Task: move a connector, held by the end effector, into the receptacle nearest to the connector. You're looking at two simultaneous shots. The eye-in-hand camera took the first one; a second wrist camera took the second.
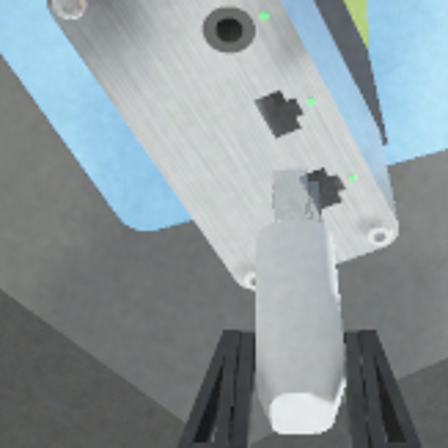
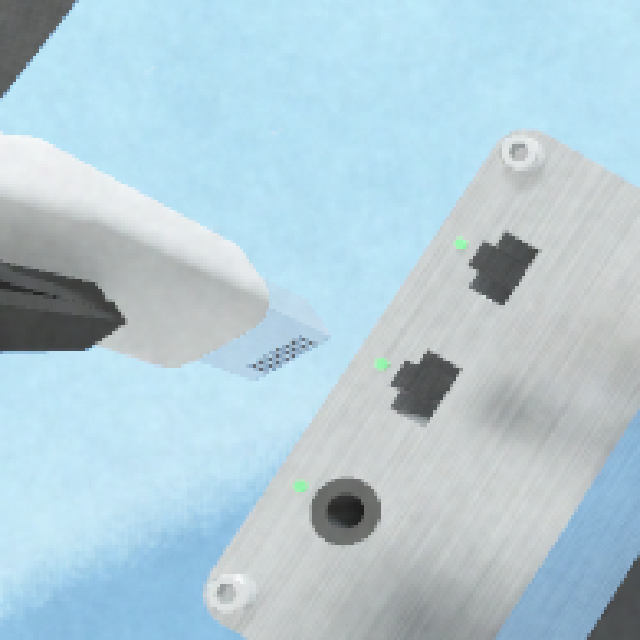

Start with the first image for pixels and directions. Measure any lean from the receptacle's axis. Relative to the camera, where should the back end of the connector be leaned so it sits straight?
Toward the camera
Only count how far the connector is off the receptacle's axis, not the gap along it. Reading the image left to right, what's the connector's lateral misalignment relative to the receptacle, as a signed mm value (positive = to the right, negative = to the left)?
+3 mm
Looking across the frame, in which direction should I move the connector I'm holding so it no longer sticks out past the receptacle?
To the left.
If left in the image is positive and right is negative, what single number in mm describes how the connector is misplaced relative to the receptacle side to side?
-3 mm
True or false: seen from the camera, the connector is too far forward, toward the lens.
True
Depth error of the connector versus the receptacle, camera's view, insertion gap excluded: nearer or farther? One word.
nearer
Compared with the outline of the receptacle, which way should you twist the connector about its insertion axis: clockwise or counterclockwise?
Twist it counterclockwise.
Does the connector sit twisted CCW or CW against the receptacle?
It sits twisted 25° CW.
